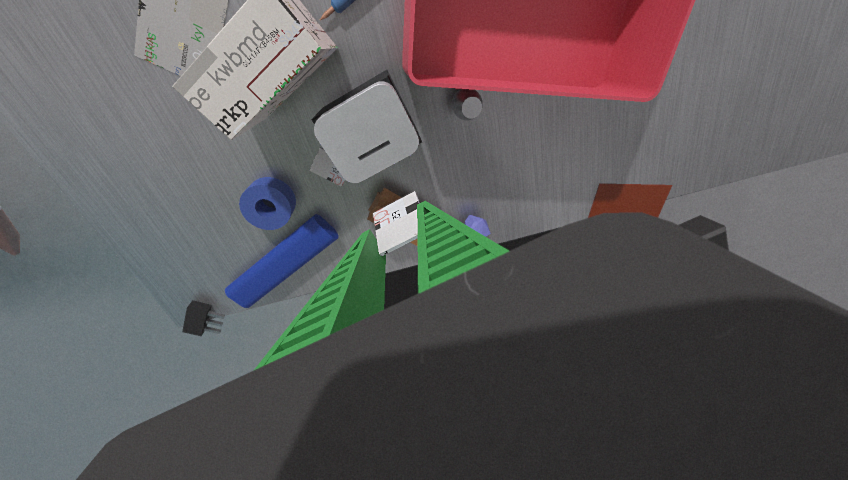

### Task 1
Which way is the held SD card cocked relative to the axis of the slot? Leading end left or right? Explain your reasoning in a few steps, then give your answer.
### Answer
Leading end at (394, 203)
30 mm back along its center line: (403, 240)
If it were straight, that would be at (396, 231)
The difference has a component of 6.9 px right
At about 2.3 px/mm, that's 6.9 / 2.3 = 3.0 mm
Its tail end leans asin(3.0 / 30) = 6° that way, so its leading end points left
Answer: left

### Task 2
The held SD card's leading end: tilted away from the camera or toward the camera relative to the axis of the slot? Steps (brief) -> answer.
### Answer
If it were straight, the held SD card would be seen about 23° from end-on
It's seen about 33° from end-on
Its tail end leans 33 - 23 = 10° away from the camera, so its leading end points toward the camera
Answer: toward

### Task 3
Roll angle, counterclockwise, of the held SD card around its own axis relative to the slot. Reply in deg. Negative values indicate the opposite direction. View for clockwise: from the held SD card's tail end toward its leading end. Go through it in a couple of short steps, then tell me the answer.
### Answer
Across its leading end, its midline runs from (374, 214) to (415, 192)
Matched to the slot, that would run from (374, 214) to (415, 192)
So it's rolled about 0°
Answer: 0

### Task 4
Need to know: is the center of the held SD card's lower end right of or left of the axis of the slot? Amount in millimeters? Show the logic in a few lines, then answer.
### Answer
Leading end at (394, 203), slot at (374, 150)
Gap along the axis ≈ 81.2 mm
Pushed straight in, it lands at (391, 157)
Its miss has a component of 16.9 px right
Scale that way ≈ 1.43 px/mm
Offset = 16.9 / 1.43 = 11.8 mm
Answer: right, 11.8 mm

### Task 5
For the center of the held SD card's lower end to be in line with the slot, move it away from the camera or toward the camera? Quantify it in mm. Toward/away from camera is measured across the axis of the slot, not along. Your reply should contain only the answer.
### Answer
toward, 4.9 mm

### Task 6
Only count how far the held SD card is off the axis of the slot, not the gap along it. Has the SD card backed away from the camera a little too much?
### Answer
Yes
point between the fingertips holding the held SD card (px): (401, 230)
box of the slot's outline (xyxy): [357, 139, 390, 160]
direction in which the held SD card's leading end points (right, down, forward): [-0.19, -0.63, 0.75]
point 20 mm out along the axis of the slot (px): (373, 158)
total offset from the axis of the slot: 12.8 mm
